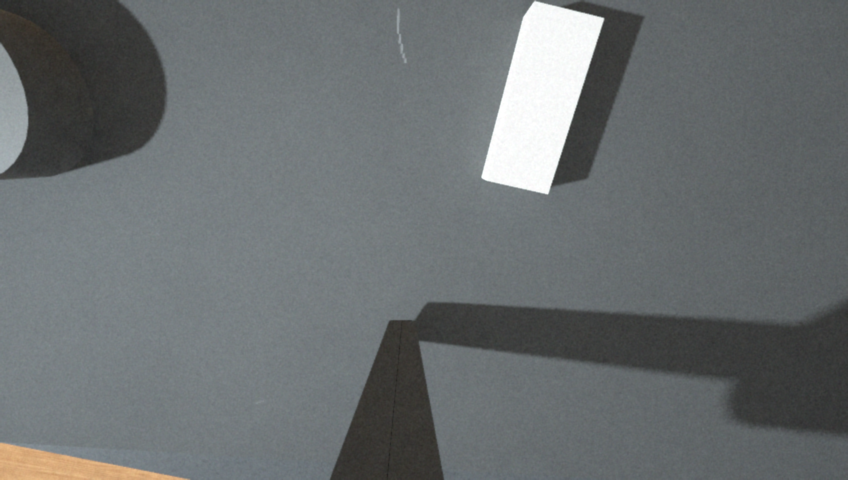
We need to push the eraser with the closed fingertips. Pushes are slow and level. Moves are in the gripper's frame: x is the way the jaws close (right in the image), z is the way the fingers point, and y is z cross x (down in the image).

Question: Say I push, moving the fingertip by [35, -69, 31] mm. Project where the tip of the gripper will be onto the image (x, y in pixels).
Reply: [506, 127]

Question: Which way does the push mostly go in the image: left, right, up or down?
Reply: up

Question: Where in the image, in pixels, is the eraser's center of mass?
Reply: [535, 107]

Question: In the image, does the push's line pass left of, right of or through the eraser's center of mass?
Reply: Left of it

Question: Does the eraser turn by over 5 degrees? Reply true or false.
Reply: true
